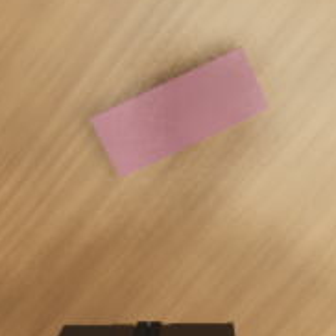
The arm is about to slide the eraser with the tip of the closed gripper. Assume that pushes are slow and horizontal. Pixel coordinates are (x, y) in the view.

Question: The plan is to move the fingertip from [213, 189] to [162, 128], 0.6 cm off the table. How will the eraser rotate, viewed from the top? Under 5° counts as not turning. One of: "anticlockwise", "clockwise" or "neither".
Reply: clockwise
